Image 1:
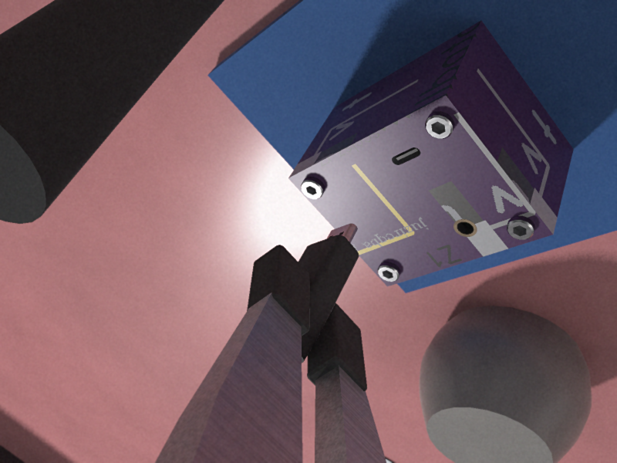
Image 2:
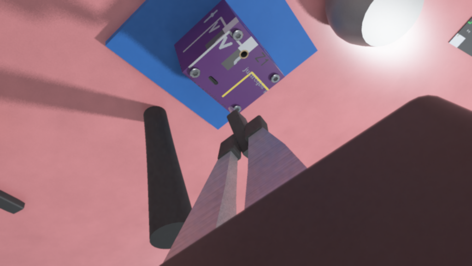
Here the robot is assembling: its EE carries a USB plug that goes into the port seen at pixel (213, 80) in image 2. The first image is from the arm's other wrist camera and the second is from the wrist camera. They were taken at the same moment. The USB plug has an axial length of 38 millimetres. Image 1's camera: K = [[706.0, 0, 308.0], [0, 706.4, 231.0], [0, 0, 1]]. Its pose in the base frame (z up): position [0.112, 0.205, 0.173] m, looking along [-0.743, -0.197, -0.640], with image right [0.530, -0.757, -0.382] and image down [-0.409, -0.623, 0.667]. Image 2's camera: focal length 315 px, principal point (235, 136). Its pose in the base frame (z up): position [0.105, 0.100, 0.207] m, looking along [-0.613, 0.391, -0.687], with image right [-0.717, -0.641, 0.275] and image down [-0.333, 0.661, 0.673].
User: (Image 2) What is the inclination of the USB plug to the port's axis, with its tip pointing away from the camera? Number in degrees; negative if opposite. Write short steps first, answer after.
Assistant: Tip at (232, 110)
20 mm back along its center line: (242, 132)
If it were straight, that would be at (242, 131)
The difference has a component of 0.5 px farther from the camera
At about 1.21 px/mm, that's 0.5 / 1.21 = 0.4 mm
Its back end leans asin(0.4 / 20) = 1° that way, so its tip points closer to the camera
So: -1

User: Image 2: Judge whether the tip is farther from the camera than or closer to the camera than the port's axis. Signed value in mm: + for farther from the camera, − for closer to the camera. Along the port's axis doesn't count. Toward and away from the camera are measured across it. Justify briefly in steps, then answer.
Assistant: Image 2: tip at (232, 110), port at (213, 80)
Image 1: tip at (344, 229), port at (406, 156)
Let g be the gap along the axis, d the offset away from image 2's camera, and s the offset to the right in image 2
s ≈ 4.0 mm
In image 2 it looks 21.1 mm out along the axis: 0.59 g + 0.81 d - 0.01 s = 21.1
In image 1 it looks -5.4 mm across the axis (right is positive): -0.79 d + 0.61 s = -5.4
Solving: g = 22.2 mm, d = 9.9 mm
So: 9.9

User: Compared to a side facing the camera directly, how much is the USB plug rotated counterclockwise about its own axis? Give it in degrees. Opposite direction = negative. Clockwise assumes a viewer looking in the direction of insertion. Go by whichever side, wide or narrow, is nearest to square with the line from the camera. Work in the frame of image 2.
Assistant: 18

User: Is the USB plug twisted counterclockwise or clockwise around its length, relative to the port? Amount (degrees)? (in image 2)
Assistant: 2° clockwise
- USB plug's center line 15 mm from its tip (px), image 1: (319, 275)
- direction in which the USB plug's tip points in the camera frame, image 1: [0.40, -0.67, 0.62]
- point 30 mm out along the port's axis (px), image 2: (225, 109)
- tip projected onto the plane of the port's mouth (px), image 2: (223, 89)
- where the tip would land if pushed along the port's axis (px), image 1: (374, 172)

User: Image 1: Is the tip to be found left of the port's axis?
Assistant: yes

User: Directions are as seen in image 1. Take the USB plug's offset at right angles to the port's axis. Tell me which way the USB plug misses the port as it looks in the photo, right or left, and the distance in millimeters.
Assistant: Left, 5.2 millimeters
